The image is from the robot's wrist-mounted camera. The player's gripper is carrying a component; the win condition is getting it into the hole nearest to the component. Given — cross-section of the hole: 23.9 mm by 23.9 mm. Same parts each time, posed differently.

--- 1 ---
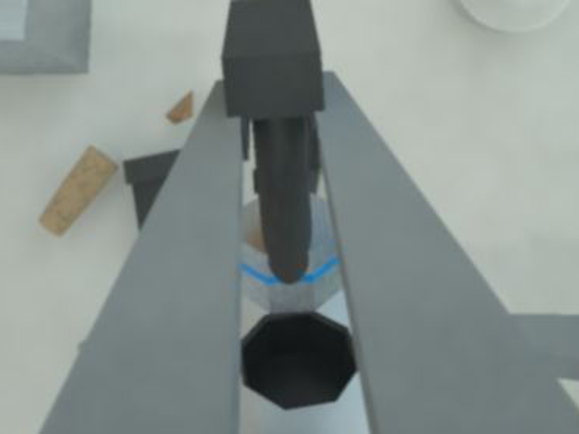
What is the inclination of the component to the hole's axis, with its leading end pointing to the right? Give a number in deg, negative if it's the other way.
2
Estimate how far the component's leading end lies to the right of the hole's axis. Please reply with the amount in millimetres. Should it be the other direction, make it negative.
-1
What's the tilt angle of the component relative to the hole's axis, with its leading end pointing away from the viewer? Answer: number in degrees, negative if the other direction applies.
-4
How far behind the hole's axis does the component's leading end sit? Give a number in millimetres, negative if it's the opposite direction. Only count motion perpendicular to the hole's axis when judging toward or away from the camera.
10
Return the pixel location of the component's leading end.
x=291, y=279
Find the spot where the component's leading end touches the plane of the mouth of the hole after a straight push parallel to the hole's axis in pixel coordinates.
x=292, y=319

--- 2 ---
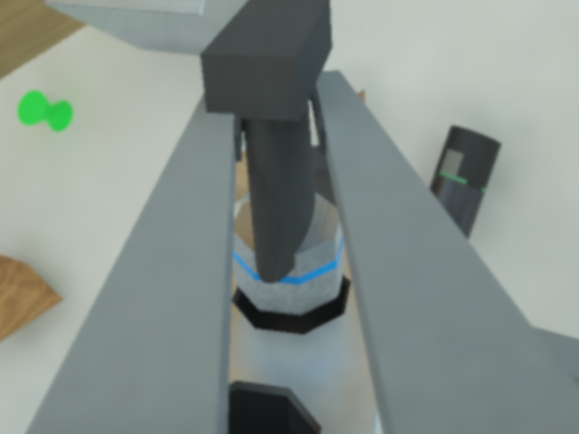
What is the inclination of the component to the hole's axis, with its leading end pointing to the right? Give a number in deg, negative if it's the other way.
0
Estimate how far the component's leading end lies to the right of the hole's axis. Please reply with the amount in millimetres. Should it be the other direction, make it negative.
0
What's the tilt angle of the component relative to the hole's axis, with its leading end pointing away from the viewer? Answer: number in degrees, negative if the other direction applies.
0
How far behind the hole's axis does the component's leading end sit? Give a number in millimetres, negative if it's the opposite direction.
0
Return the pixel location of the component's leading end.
x=290, y=278
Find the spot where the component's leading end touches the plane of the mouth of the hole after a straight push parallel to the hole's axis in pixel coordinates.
x=291, y=290

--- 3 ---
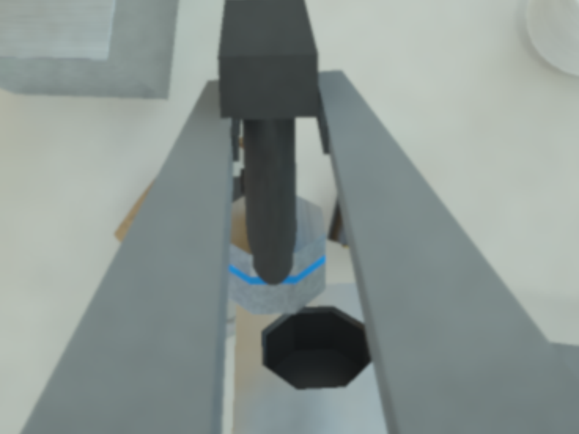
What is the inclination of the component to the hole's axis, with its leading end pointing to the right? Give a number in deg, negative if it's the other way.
-2
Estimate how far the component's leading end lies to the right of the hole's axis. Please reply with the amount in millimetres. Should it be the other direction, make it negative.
-9
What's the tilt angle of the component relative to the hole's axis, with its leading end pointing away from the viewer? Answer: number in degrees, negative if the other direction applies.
0
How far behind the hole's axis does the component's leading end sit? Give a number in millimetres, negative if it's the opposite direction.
-1
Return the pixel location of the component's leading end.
x=272, y=279
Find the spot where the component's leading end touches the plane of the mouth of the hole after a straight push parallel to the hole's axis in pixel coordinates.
x=276, y=347
